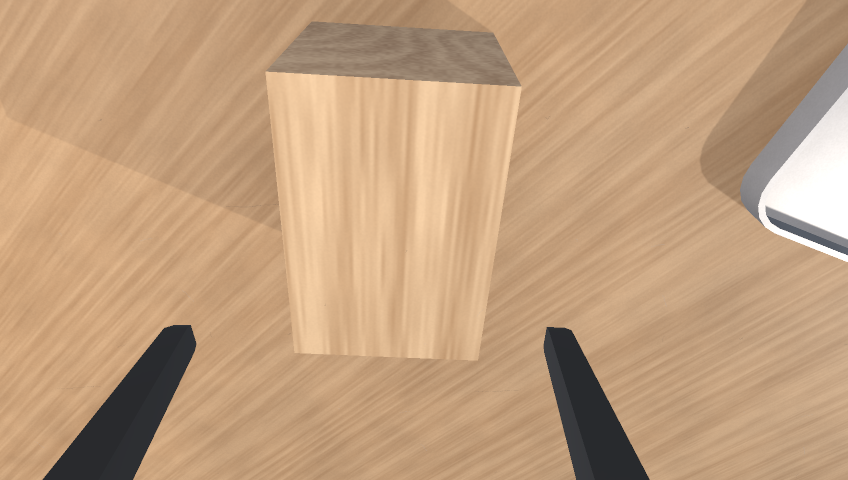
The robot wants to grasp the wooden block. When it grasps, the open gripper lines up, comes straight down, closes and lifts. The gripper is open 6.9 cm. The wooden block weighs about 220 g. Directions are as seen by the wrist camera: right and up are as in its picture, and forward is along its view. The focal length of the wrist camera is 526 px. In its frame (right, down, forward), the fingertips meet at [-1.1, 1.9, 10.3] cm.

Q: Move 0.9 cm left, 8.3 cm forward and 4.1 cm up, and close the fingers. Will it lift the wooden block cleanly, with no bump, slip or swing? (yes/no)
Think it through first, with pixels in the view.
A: Open fingertips: [271, 176] and [466, 178]
Their height above the table: 2.3 cm
Way in: a finger hits the wooden block at [487, 230].
Answer: no

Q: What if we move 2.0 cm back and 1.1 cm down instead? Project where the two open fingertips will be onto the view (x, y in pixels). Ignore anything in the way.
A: [136, 427] and [573, 429]

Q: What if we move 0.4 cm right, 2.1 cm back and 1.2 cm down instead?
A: [162, 433] and [600, 435]
